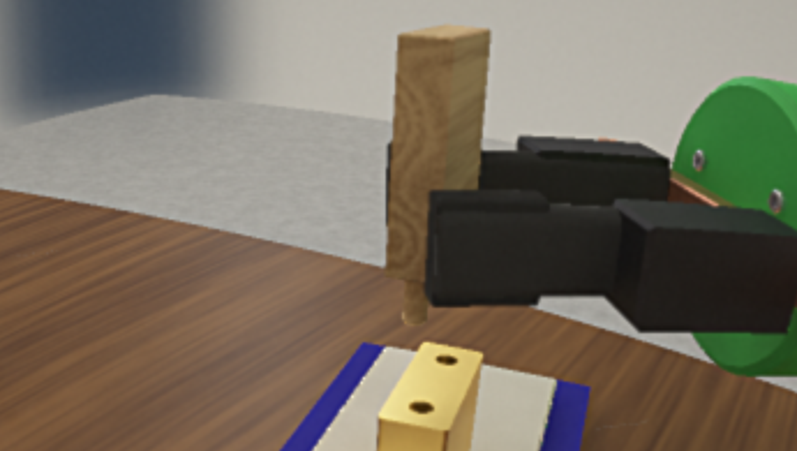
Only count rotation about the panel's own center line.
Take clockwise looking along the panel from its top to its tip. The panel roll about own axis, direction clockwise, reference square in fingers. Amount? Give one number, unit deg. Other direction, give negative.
26
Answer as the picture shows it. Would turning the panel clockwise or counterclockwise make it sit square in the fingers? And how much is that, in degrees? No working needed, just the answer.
26° counterclockwise
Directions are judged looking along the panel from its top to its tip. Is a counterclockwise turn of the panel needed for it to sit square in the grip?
Yes
